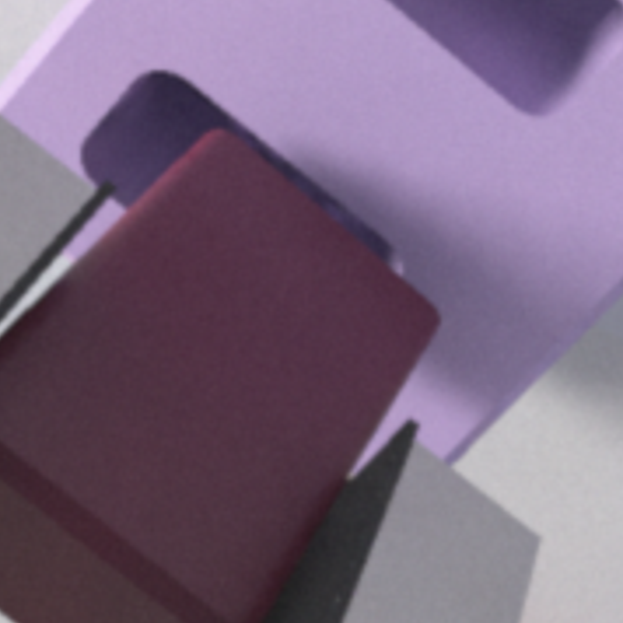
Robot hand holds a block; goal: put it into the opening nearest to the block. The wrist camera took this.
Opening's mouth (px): (242, 214)
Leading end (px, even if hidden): (302, 255)
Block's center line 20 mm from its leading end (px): (189, 397)
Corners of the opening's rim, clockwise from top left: (156, 54), (418, 265), (324, 365), (64, 162)
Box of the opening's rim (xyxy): [64, 54, 418, 365]
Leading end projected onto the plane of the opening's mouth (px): (308, 245)
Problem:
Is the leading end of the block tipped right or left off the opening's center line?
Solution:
Right
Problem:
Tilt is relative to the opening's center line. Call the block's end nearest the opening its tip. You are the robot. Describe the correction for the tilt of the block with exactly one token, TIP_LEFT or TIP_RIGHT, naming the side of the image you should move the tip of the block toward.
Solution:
TIP_LEFT
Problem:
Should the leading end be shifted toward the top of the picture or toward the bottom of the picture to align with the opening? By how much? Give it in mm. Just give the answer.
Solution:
2 mm up
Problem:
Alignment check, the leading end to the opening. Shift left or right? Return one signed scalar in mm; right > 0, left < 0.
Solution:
-4
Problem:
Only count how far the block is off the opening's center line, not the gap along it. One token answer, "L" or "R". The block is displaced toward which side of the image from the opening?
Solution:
R
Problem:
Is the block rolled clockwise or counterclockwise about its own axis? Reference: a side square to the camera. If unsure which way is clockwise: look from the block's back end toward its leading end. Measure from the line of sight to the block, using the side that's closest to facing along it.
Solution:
Clockwise
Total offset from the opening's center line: 5 mm
